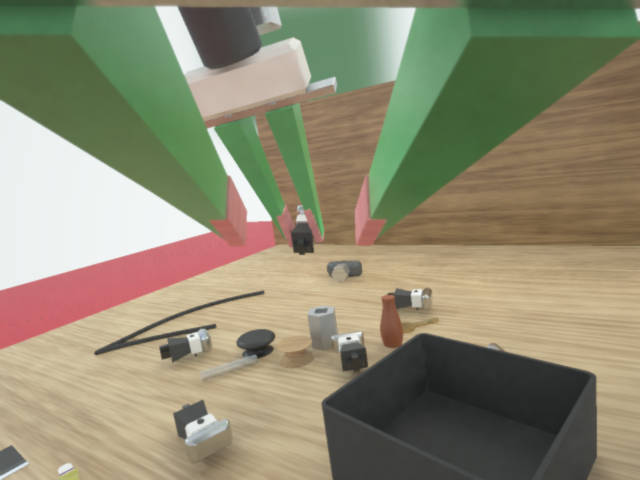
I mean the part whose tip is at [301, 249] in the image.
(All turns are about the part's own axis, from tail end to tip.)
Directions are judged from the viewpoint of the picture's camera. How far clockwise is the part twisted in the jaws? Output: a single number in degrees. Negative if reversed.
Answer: +12.4

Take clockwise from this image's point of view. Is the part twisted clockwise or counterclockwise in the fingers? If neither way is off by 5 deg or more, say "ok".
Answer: Clockwise
